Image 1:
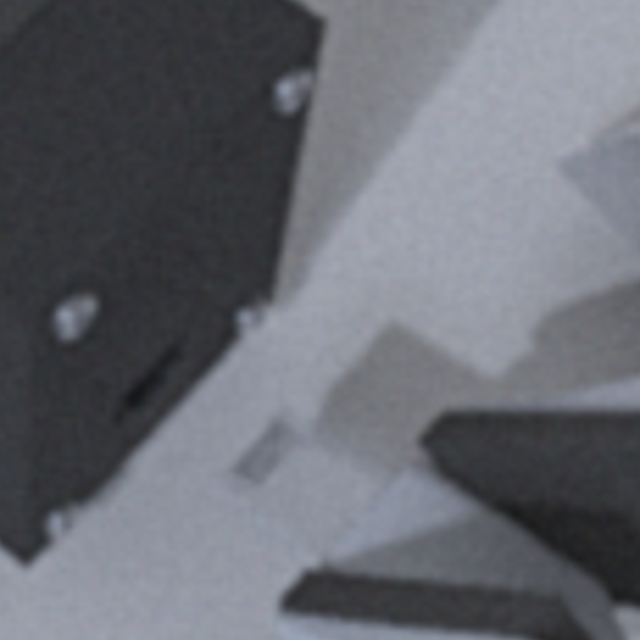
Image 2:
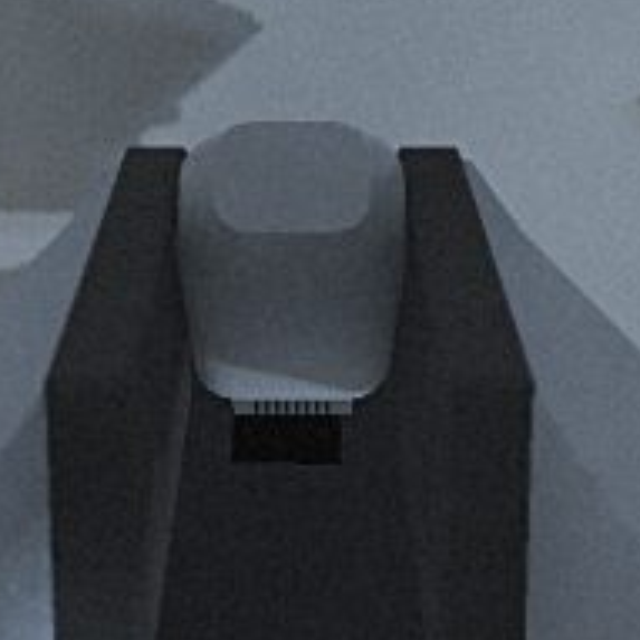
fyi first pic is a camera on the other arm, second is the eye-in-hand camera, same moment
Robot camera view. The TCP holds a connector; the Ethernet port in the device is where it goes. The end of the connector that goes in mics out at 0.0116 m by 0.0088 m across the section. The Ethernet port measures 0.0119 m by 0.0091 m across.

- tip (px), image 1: (251, 456)
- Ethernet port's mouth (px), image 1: (152, 377)
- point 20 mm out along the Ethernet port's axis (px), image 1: (297, 487)
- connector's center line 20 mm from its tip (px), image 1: (402, 562)
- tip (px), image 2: (292, 381)
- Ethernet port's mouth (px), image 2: (286, 432)
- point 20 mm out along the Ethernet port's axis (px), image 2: (284, 343)
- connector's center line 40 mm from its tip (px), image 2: (291, 201)
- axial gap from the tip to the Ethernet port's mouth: 14.3 mm
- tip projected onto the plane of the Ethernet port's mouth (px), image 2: (293, 442)
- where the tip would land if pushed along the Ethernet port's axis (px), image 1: (149, 377)
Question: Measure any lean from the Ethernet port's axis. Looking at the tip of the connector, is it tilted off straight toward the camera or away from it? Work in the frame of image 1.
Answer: Away
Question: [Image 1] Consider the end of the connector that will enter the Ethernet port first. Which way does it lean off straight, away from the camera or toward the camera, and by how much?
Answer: Away from the camera, 6°
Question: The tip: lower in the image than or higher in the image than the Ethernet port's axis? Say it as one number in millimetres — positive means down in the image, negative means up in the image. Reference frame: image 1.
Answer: 0.3
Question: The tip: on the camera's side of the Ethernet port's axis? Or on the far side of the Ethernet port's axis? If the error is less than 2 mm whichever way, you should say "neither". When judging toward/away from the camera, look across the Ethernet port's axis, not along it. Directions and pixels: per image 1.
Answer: neither
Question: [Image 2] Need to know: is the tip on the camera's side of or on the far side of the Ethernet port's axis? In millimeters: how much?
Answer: camera's side, 1.2 mm
